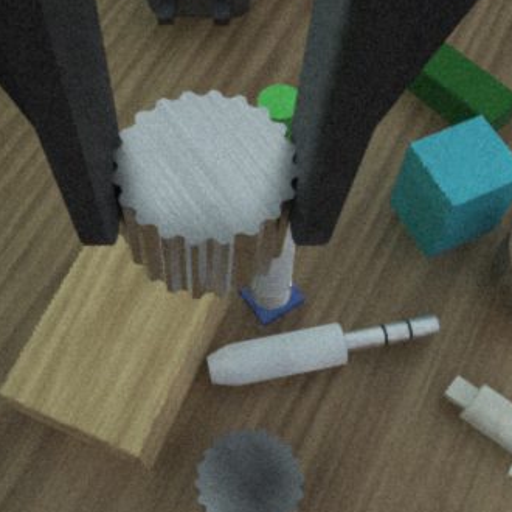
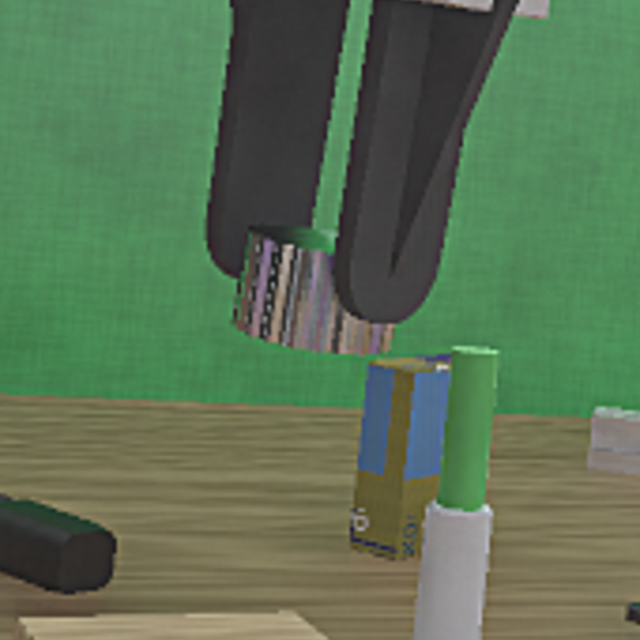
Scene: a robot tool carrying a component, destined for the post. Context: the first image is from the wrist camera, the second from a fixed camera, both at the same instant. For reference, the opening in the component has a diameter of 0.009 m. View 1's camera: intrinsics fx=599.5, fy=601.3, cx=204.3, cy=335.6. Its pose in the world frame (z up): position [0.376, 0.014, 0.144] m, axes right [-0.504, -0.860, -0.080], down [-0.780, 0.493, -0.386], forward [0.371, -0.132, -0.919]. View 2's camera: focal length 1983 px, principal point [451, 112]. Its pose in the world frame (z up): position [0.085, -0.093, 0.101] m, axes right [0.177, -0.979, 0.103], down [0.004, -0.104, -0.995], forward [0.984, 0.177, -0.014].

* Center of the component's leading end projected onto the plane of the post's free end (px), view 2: [310, 342]
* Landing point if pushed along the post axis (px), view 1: [205, 230]
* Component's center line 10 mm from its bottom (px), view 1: [205, 191]
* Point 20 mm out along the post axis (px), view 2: [487, 243]
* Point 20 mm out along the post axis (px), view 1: [283, 11]
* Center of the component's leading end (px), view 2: [311, 335]
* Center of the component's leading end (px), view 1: [205, 226]
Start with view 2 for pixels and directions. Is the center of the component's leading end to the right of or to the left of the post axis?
Left
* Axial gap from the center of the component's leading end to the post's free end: 1 mm
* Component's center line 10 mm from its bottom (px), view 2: [320, 280]
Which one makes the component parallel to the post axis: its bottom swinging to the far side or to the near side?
Near side
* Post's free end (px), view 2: [476, 350]
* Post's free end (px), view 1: [279, 101]
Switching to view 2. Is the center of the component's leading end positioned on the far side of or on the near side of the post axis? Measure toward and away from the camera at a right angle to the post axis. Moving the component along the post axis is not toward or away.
Near side
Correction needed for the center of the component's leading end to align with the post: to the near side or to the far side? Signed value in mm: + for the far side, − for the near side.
12
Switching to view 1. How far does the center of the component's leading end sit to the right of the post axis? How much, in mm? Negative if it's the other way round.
-15
